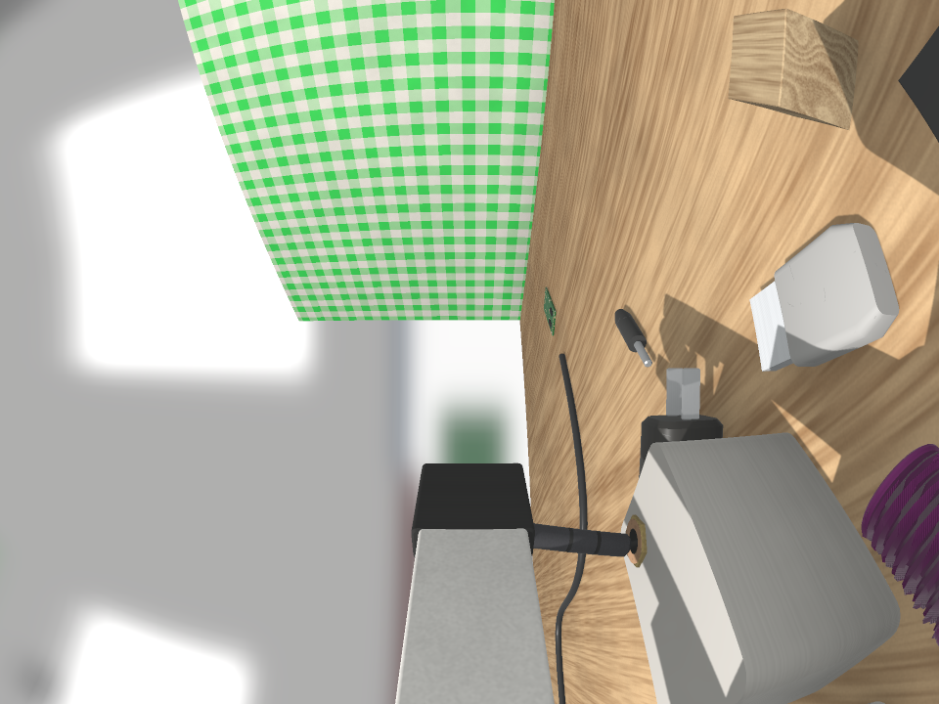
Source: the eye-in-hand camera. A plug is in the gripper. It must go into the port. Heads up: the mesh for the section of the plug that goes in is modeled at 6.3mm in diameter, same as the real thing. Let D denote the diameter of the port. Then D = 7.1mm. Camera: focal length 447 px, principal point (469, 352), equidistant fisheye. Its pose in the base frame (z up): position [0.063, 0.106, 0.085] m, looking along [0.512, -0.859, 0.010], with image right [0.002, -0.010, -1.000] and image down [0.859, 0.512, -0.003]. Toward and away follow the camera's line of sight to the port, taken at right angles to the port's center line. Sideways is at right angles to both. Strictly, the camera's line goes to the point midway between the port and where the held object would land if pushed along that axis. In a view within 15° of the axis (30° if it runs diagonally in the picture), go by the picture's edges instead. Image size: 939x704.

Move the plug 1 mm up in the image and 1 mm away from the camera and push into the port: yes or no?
No. Tilt the plug's tail end 9.1° down in the image and 6.6° away from the camera, pivoting on its tip. Then make that move, and guide it straight in.

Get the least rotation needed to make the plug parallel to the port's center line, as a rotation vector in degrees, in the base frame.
[-4, 10, 0]

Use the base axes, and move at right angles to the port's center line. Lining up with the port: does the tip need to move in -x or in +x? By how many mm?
0 mm

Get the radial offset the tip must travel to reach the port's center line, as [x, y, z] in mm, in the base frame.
[0.3, -1.4, 0.0]

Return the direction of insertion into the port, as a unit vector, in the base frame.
[0.00, 0.00, -1.00]

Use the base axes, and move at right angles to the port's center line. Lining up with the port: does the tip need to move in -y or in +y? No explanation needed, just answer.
-y
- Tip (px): (627, 545)
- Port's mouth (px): (633, 541)
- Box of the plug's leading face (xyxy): [623, 537, 631, 553]
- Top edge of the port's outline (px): (632, 528)
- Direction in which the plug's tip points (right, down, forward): [0.98, 0.19, 0.02]
